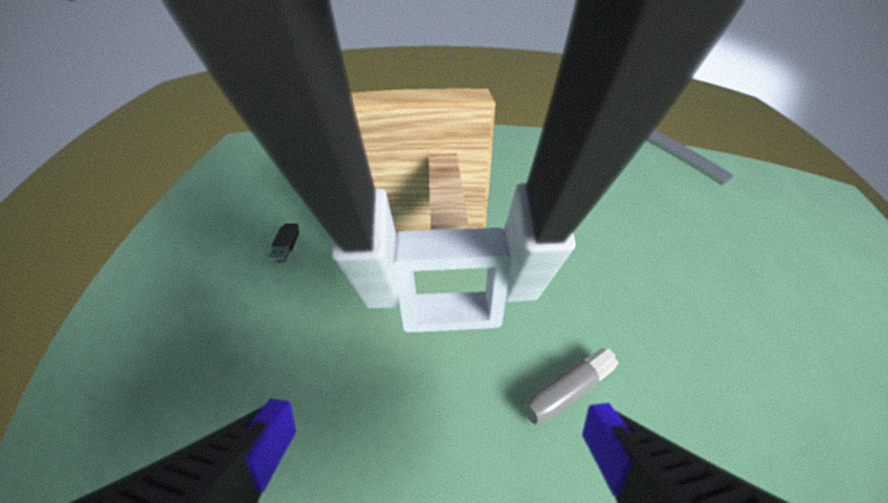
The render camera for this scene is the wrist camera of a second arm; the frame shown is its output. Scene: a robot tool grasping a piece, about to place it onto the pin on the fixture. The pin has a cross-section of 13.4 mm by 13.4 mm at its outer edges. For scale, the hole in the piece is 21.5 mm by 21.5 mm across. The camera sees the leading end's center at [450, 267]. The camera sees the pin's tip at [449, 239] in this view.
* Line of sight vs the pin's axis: 40°
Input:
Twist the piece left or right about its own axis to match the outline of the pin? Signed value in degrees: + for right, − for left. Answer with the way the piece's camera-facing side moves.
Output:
1
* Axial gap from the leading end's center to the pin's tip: 27.6 mm
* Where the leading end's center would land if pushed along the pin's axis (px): [445, 212]
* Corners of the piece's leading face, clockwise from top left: [395, 231], [504, 226], [495, 298], [405, 302]
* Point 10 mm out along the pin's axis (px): [450, 257]
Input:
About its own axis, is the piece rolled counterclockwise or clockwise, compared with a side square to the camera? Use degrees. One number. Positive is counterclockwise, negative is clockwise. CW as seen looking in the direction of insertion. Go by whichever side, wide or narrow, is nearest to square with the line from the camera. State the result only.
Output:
-3
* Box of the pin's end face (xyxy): [430, 224, 468, 253]
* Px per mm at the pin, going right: 2.7
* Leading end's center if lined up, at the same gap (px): [454, 295]
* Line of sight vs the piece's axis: 44°
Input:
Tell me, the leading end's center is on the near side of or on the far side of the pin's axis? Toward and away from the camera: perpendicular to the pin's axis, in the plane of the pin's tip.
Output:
Near side
